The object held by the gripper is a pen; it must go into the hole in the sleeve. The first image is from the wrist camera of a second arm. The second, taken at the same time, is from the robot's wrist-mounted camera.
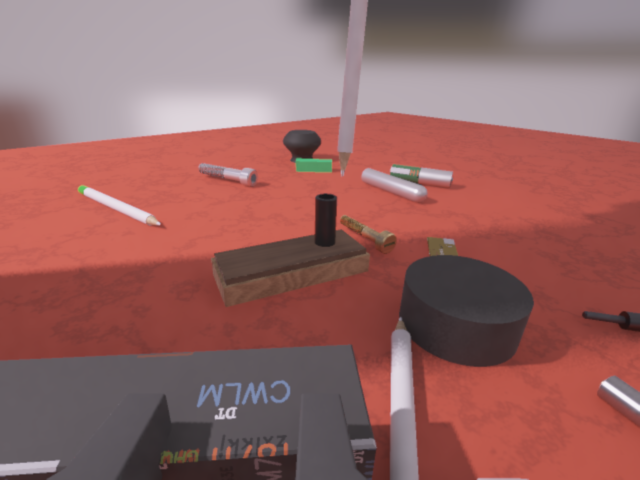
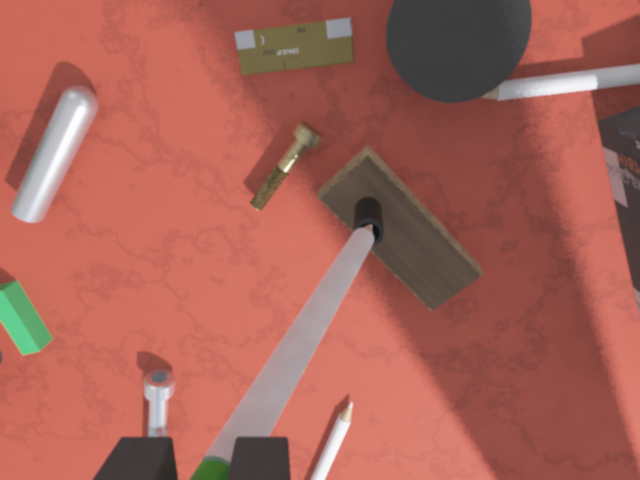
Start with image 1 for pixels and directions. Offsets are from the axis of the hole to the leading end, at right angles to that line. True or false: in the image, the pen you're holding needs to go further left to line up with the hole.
True

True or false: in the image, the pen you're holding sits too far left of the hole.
False

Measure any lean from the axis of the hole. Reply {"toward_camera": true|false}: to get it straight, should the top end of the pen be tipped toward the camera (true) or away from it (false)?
{"toward_camera": true}

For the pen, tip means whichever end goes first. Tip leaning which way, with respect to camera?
Toward the camera.

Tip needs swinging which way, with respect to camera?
Away from the camera.

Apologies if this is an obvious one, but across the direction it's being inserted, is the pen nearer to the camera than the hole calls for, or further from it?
nearer

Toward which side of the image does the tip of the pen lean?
Left

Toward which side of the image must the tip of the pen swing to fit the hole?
Right
